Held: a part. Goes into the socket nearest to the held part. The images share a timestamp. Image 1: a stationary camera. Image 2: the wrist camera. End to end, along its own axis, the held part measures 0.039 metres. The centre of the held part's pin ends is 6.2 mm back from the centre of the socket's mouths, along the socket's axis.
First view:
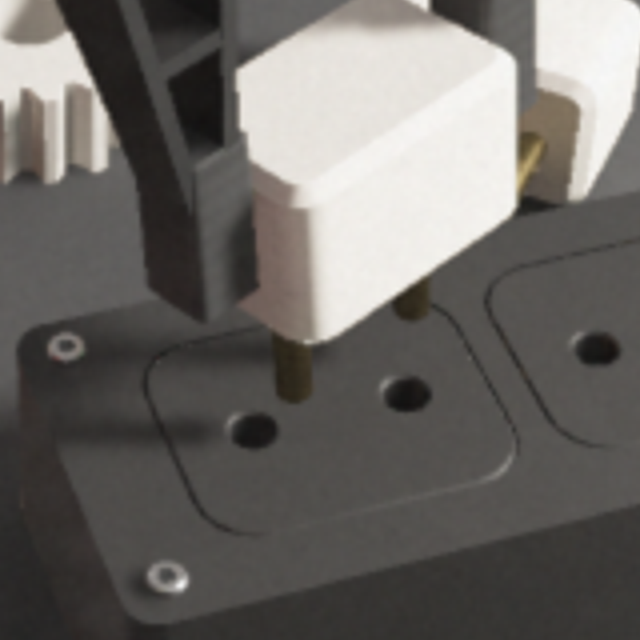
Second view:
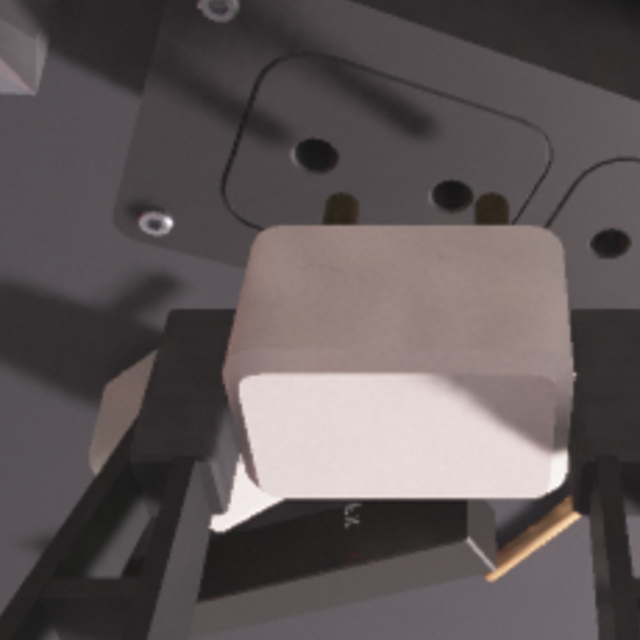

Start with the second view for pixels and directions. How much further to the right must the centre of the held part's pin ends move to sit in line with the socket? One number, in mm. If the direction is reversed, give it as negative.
-4.3
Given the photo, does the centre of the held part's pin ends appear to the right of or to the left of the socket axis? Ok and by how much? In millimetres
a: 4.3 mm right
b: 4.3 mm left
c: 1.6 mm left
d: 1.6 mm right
a
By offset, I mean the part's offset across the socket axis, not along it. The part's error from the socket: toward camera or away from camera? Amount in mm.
Toward camera, 1.2 mm.
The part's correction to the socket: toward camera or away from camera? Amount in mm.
Away from camera, 1.2 mm.
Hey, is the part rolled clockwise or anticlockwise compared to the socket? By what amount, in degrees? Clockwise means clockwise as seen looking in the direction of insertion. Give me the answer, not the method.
anticlockwise, 23.5°
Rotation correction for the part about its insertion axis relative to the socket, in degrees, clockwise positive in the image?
+23.5
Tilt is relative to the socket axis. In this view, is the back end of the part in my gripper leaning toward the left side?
Yes
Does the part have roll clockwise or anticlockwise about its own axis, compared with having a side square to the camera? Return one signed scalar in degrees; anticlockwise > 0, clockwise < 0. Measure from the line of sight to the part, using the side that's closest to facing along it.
5.2
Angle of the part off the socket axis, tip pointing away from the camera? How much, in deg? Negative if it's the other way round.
5.9
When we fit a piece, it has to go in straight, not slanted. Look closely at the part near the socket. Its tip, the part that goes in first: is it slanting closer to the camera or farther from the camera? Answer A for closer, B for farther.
B
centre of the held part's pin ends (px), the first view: (353, 352)
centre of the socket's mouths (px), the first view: (329, 411)
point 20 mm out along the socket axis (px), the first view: (339, 288)
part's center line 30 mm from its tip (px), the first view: (344, 149)
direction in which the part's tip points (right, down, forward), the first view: [0.06, 0.74, 0.68]
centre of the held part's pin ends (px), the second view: (417, 203)
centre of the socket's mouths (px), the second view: (384, 177)
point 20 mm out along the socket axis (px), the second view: (380, 290)
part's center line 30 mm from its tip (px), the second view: (405, 374)
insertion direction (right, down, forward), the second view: [-0.03, -0.76, 0.65]
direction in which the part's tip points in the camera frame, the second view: [0.00, -0.69, 0.73]
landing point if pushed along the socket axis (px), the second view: (417, 171)
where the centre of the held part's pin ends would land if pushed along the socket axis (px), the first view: (350, 389)
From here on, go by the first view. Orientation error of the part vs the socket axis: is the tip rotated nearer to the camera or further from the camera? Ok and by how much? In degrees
nearer, 2.8°
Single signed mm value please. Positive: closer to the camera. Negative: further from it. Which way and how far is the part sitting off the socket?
-3.9
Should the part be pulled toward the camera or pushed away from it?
pulled
